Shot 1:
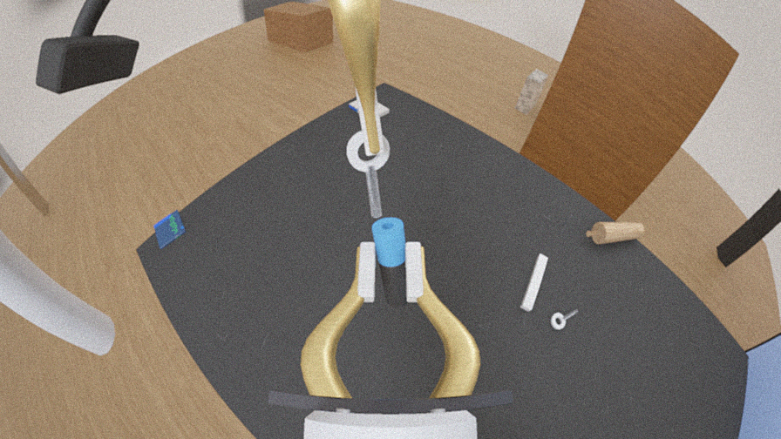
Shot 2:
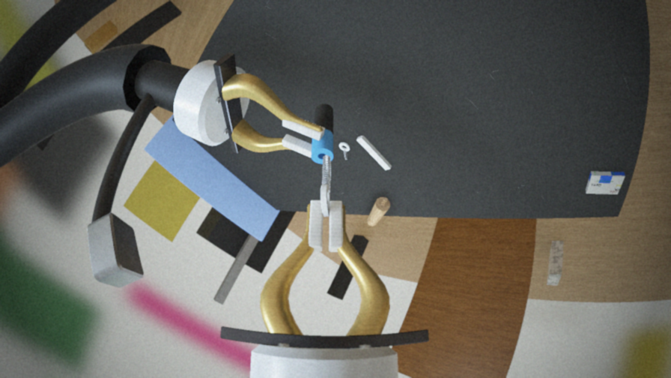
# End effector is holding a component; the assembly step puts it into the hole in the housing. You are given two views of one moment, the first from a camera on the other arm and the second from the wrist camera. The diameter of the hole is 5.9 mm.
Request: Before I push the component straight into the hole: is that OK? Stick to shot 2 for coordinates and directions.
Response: Not yet. Shift the component 3.1 mm to the left and 4.2 mm away from the viewer. Then slide it straight in.
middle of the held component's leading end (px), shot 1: x=376, y=215
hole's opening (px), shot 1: x=387, y=225
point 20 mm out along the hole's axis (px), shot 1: x=381, y=188
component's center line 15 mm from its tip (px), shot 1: x=372, y=186
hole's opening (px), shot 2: x=322, y=156
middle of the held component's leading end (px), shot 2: x=326, y=157
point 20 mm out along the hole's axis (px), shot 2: x=321, y=180
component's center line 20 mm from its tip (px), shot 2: x=326, y=183
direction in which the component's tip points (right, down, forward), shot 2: [0.00, -0.83, 0.56]
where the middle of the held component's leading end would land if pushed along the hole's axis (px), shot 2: x=326, y=152
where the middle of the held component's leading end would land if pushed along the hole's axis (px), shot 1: x=378, y=223
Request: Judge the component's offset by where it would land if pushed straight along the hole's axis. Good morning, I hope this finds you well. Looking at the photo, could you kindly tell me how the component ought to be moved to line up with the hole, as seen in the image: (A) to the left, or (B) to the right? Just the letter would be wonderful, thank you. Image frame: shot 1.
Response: B
